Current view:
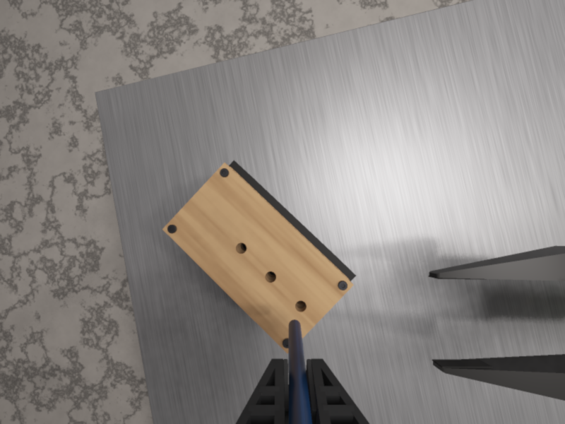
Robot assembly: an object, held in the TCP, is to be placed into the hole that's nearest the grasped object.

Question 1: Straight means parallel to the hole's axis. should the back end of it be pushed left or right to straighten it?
left

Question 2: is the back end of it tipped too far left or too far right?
right

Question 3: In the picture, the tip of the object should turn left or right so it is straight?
right

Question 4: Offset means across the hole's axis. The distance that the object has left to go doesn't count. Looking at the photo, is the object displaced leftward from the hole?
Yes

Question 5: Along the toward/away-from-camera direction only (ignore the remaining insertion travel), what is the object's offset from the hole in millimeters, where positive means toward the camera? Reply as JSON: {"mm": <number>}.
{"mm": -1.9}
